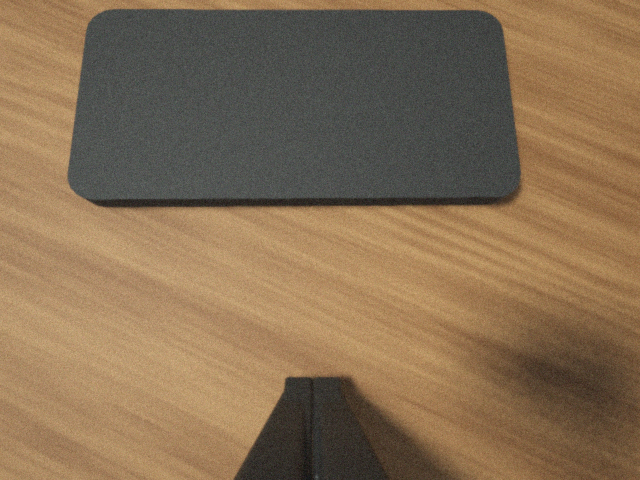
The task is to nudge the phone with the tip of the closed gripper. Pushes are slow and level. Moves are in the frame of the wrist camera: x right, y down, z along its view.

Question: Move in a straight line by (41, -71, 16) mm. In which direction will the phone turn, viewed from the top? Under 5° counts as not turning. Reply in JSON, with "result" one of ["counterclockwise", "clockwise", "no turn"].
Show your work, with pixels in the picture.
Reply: The push goes from (313, 389) to (439, 152).
In the picture, it goes mostly up.
The center of mass is at (297, 105).
The push's line passes right of the center of mass.
Pushing up, right of the center of mass, turns it counterclockwise.
Answer: {"result": "counterclockwise"}
